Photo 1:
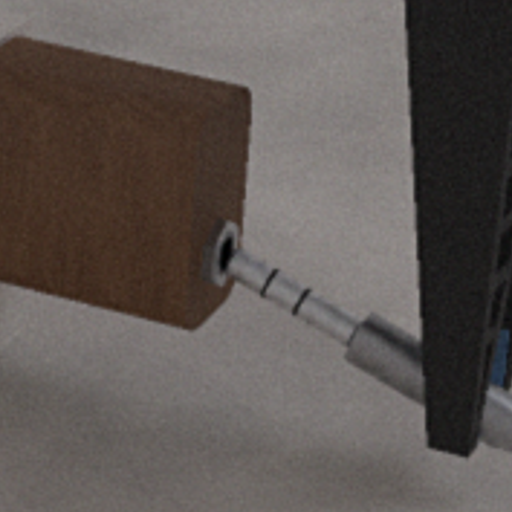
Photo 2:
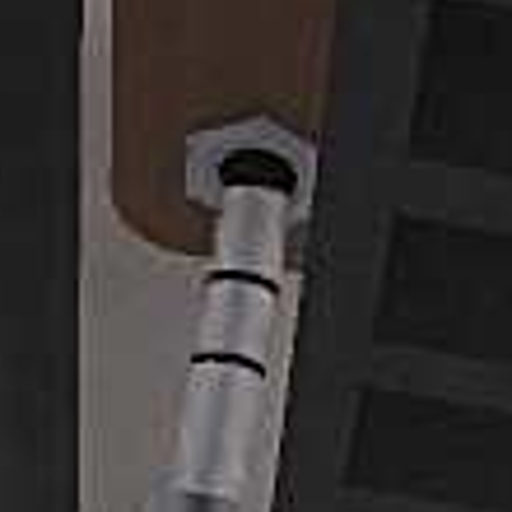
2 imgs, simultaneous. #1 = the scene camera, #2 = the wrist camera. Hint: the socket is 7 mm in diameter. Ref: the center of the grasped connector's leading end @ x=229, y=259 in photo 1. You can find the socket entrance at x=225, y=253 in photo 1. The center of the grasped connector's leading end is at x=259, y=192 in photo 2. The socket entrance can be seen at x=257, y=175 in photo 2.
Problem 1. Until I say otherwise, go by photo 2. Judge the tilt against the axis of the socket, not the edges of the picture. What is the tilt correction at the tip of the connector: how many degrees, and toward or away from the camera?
19° away from the camera
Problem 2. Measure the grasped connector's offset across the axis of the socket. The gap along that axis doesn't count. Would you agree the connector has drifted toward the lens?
No
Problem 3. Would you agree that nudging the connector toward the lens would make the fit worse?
No
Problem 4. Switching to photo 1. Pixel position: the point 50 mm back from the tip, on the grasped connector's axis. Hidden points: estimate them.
x=445, y=387
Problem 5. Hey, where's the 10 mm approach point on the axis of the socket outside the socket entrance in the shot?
x=271, y=264
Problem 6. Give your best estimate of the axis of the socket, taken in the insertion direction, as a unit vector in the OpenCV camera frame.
[-0.91, -0.23, 0.33]
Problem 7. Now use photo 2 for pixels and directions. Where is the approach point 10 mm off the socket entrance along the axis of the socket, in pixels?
x=240, y=258
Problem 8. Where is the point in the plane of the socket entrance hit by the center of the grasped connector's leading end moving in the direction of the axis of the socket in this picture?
x=260, y=185
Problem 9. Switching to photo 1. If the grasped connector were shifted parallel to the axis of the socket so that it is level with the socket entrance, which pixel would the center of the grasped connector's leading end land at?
x=225, y=258
